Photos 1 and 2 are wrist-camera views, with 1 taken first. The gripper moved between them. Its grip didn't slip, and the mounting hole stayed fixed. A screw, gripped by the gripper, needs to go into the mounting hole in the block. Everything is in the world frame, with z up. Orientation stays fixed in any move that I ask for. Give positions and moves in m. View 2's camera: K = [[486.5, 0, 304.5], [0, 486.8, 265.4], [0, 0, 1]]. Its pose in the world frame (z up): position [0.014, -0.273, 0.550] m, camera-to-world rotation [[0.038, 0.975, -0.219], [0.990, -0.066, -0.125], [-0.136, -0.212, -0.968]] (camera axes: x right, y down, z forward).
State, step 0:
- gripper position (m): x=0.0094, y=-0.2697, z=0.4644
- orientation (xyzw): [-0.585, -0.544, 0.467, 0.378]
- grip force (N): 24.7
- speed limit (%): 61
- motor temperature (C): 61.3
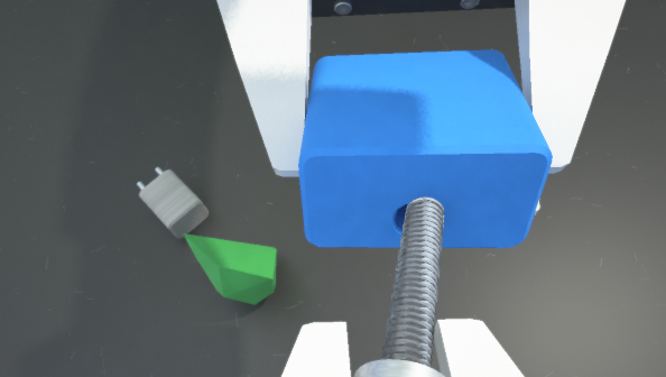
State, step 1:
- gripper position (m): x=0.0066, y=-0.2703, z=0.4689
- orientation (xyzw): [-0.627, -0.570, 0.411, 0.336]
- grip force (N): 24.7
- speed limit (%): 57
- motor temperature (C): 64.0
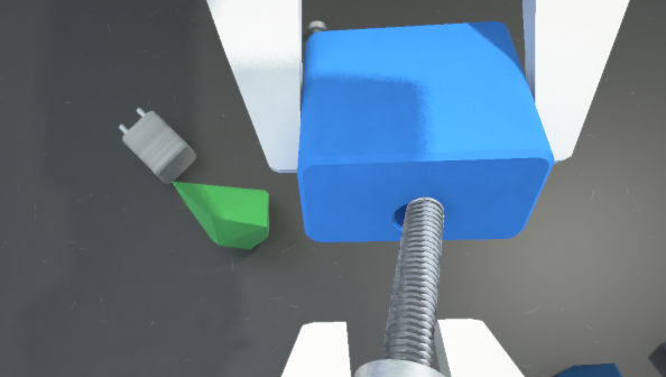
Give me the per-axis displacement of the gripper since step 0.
x=-0.0028, y=-0.0006, z=0.0045
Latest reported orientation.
[-0.627, -0.570, 0.411, 0.336]
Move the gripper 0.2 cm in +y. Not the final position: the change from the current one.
x=0.0000, y=0.0020, z=0.0000
